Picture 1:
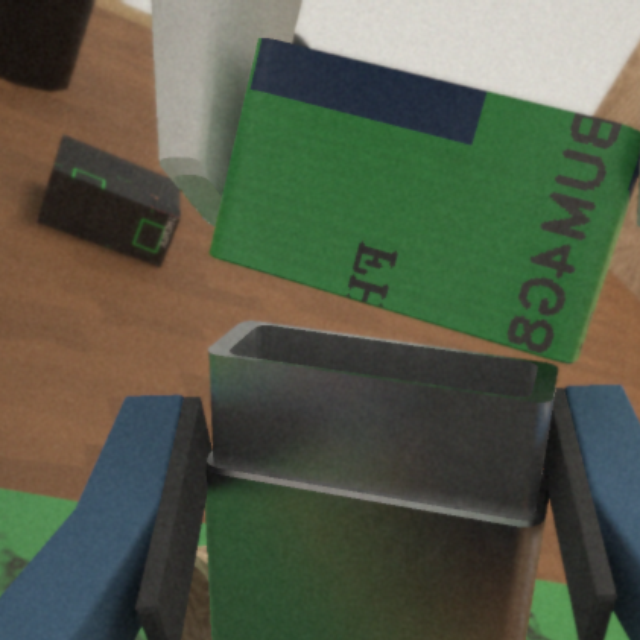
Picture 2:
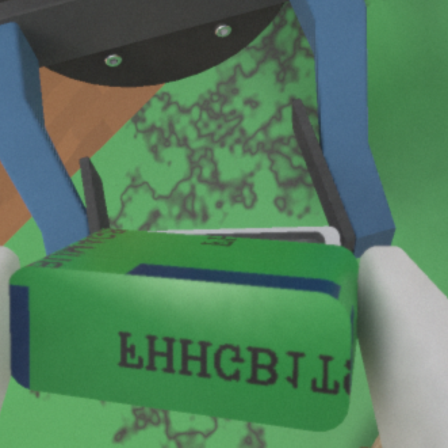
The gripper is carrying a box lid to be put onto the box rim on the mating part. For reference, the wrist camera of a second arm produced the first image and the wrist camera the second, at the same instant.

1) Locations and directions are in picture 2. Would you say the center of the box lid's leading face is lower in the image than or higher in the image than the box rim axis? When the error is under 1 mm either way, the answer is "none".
Lower

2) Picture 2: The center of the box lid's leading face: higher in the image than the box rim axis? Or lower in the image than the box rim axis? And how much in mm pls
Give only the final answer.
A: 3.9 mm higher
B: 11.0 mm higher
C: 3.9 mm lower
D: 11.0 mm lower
C

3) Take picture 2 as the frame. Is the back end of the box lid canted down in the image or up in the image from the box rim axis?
Down

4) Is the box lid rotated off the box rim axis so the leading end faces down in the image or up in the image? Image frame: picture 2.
Up

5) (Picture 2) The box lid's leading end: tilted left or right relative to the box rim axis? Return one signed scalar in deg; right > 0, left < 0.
+9

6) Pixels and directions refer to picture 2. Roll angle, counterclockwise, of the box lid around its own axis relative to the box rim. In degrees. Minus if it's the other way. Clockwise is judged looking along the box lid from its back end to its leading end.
-5

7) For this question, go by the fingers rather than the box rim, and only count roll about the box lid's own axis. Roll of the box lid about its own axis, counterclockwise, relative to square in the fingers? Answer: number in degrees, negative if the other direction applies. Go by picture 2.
-1

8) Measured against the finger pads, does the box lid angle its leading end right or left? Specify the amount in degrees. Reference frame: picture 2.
15 degrees right

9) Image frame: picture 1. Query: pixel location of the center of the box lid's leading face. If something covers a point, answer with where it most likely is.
x=394, y=308

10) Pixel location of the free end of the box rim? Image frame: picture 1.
x=384, y=358

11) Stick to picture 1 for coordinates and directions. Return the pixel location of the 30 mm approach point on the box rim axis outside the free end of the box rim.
x=398, y=114

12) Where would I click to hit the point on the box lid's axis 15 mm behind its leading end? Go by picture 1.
x=425, y=194

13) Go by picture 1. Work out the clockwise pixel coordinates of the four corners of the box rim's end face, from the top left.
x=202, y=352, x=243, y=319, x=559, y=363, x=552, y=404

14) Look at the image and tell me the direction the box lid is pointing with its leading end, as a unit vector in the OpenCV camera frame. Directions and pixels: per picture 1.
[-0.27, 0.94, 0.21]

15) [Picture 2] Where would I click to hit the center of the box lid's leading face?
x=216, y=286

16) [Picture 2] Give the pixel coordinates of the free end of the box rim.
x=219, y=266

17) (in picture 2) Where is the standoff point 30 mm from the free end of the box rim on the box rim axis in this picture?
x=196, y=254

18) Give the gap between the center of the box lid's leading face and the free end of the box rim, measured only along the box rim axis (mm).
5.6

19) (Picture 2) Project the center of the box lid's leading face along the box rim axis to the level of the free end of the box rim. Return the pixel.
x=219, y=287

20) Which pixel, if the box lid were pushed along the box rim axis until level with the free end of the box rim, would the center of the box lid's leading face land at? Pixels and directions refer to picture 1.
x=391, y=348
